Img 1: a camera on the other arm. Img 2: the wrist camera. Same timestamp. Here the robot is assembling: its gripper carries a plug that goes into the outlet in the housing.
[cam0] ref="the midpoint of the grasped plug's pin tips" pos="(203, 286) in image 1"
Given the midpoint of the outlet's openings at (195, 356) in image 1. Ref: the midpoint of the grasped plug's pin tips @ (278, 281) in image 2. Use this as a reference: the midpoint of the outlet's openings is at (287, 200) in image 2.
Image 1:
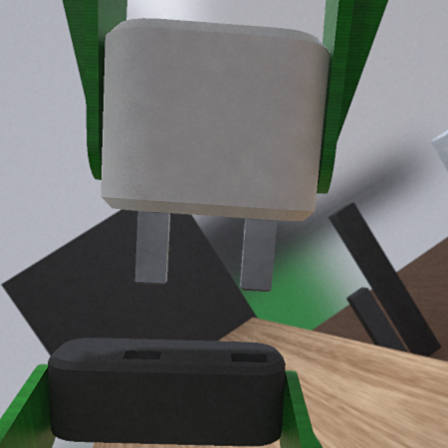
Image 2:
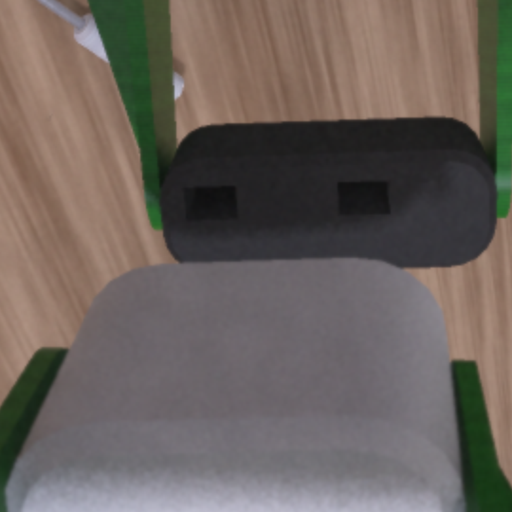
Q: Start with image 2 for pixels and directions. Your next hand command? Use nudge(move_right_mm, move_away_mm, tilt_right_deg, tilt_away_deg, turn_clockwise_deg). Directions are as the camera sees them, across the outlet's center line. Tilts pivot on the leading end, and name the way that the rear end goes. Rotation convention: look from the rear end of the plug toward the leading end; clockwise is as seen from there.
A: nudge(0.1, -6.2, 2, -3, 1)

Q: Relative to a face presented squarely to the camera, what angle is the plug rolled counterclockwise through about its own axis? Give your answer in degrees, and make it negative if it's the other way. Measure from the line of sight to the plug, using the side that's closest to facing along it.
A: +13

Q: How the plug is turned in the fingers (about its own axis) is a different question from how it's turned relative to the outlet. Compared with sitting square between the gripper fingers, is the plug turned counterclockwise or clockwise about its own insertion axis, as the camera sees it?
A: Counterclockwise

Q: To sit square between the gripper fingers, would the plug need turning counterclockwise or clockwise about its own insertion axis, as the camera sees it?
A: Clockwise
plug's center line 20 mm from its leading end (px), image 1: (209, 190)
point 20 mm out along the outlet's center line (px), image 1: (197, 260)
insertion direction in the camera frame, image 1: [-0.03, 0.97, 0.23]
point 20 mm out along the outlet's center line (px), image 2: (281, 261)
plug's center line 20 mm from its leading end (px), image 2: (264, 365)
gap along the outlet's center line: 13 mm
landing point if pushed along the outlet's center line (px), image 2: (282, 240)
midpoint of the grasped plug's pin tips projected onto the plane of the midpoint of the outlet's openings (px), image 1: (202, 347)

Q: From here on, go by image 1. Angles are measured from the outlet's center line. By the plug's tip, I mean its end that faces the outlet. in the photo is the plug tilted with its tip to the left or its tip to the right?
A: left
